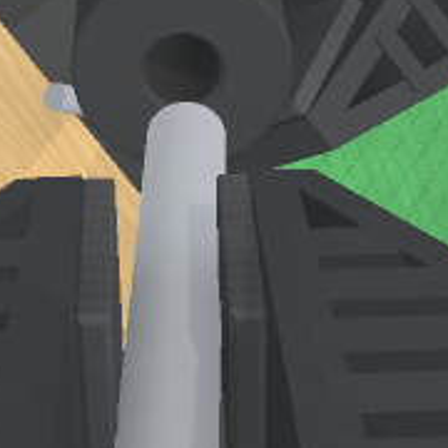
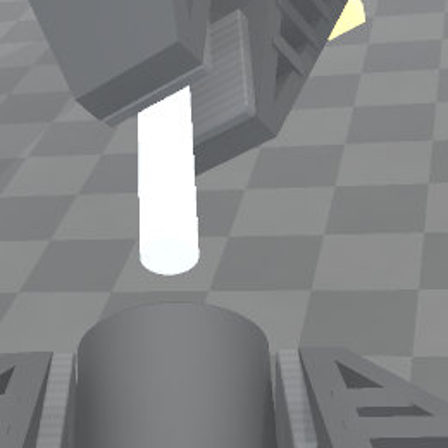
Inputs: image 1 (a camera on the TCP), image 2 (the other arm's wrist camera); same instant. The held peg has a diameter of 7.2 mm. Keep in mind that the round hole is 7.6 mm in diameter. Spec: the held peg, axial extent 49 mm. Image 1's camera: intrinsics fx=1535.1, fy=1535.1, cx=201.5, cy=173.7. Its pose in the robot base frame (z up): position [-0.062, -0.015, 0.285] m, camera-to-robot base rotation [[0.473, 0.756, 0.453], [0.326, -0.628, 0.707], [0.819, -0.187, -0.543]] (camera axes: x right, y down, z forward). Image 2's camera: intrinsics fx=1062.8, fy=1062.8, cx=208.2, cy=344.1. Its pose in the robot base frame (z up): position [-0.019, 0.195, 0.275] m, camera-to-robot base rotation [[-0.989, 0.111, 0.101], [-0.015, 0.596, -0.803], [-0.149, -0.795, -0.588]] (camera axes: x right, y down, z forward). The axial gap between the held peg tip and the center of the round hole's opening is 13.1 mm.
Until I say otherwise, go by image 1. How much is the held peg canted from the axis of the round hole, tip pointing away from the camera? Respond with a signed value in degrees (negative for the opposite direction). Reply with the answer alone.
-3
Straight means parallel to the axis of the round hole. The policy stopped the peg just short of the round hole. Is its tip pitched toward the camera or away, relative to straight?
Its tip is pitched toward the camera.
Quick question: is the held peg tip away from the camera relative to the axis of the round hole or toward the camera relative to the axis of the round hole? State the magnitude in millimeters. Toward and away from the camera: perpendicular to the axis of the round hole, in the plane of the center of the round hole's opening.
0 mm
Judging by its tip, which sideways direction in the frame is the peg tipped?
Right
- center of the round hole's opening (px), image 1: [182, 72]
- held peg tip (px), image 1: [186, 136]
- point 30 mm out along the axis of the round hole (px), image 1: [192, 233]
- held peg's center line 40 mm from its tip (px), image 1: [167, 434]
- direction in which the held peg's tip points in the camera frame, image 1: [0.02, -0.54, 0.84]
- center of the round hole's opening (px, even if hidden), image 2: [173, 350]
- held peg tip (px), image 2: [169, 256]
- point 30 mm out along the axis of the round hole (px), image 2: [166, 147]
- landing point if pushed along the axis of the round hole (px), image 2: [172, 350]
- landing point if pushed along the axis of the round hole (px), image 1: [182, 73]
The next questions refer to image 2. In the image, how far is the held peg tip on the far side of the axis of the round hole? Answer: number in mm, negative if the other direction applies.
0
